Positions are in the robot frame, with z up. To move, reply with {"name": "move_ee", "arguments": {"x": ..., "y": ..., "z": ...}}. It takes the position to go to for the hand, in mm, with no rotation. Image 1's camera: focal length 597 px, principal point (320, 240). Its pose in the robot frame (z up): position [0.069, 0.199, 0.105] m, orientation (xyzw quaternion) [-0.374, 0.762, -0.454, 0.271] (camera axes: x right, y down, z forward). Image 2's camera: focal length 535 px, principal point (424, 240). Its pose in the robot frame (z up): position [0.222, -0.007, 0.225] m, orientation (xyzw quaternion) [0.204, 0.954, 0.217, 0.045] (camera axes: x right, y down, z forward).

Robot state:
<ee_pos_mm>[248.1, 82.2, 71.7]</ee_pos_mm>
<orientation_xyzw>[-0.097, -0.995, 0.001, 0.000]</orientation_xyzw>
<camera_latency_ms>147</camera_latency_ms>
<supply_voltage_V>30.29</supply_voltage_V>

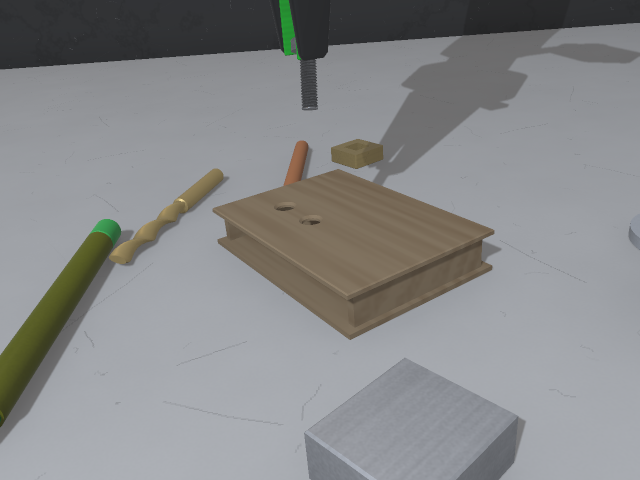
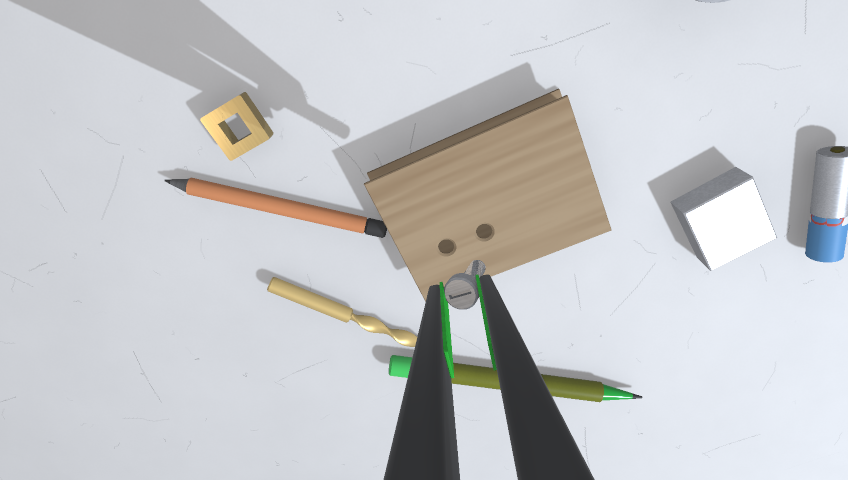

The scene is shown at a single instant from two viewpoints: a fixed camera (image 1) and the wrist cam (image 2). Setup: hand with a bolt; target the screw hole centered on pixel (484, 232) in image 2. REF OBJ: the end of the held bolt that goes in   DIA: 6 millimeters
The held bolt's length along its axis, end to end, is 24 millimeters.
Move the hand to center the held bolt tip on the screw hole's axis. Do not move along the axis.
{"name": "move_ee", "arguments": {"x": 243.8, "y": 88.5, "z": 71.7}}

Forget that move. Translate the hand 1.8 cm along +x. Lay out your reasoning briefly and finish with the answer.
Now at [248.1, 82.2, 71.7]
Move by [18.0, 0.0, 0.0]
x: 248.1 + 18.0 = 266.1
y: 82.2 + 0.0 = 82.2
z: 71.7 + 0.0 = 71.7
Answer: {"name": "move_ee", "arguments": {"x": 266.1, "y": 82.2, "z": 71.7}}
